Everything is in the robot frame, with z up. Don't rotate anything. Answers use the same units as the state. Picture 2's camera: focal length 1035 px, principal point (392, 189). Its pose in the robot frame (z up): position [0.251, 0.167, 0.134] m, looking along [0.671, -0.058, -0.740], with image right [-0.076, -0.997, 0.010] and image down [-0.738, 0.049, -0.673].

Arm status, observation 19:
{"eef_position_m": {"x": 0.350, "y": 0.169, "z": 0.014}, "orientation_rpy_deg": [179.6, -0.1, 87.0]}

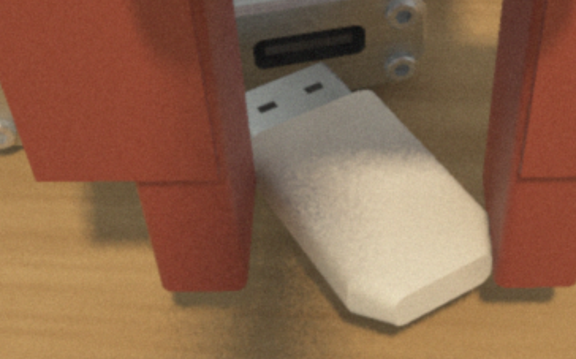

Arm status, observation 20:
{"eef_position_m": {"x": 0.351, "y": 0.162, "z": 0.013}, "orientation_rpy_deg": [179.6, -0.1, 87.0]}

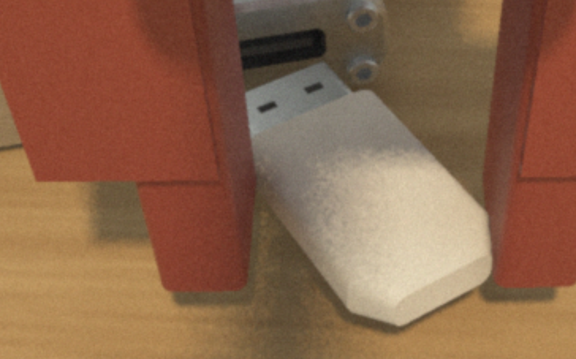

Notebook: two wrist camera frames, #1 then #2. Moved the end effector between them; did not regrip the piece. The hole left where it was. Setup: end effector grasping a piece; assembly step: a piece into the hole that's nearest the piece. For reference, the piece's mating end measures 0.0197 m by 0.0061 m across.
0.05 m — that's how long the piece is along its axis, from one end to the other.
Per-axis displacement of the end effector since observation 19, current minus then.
{"x": 0.001, "y": -0.007, "z": -0.001}
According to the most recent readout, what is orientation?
[179.6, -0.1, 87.0]
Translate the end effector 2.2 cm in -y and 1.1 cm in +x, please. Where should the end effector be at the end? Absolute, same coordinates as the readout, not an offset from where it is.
{"x": 0.362, "y": 0.140, "z": 0.013}
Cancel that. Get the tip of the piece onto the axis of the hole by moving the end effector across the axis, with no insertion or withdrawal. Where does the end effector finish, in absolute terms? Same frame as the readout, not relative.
{"x": 0.351, "y": 0.161, "z": 0.013}
